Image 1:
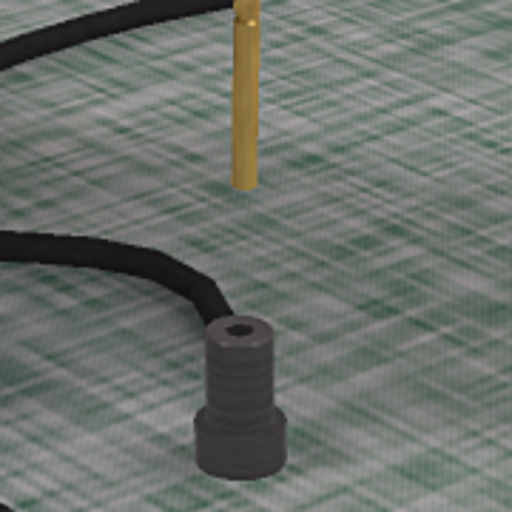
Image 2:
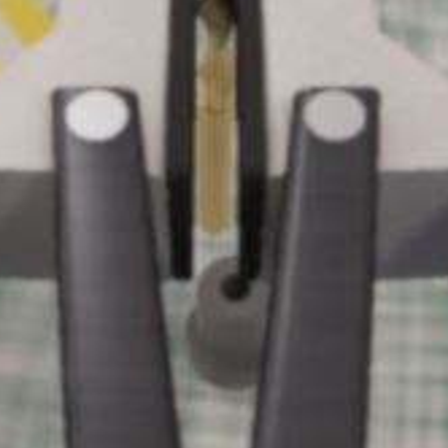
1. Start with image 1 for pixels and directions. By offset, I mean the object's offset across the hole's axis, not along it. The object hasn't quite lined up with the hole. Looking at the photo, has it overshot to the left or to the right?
It has overshot to the right.
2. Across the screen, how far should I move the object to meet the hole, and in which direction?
1 mm to the left
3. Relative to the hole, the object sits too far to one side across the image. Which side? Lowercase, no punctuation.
right
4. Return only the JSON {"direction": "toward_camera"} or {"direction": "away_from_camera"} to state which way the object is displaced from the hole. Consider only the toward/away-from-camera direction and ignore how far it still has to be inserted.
{"direction": "away_from_camera"}
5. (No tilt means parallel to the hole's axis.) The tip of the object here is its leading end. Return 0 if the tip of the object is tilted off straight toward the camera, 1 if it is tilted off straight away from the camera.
1
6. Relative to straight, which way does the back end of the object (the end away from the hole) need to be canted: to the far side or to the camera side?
Far side
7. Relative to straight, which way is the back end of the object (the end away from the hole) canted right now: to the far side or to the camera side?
Camera side
